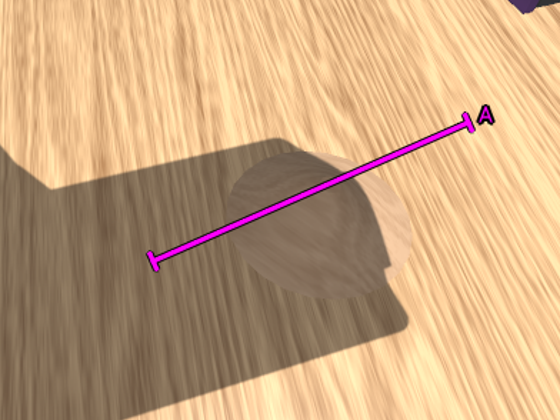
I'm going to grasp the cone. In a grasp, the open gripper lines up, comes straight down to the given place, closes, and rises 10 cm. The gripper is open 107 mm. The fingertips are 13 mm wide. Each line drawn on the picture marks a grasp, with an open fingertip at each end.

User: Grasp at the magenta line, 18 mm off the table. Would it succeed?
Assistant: No
